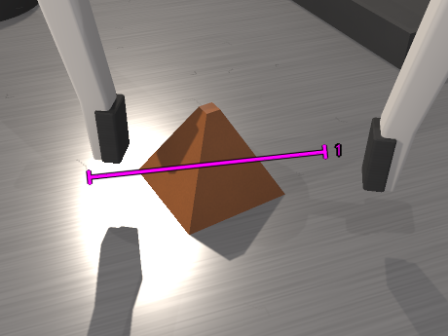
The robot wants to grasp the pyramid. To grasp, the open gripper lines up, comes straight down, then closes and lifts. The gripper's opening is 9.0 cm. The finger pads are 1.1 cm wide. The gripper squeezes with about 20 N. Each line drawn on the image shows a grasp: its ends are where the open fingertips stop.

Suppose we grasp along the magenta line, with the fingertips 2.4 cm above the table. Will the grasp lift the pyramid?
No
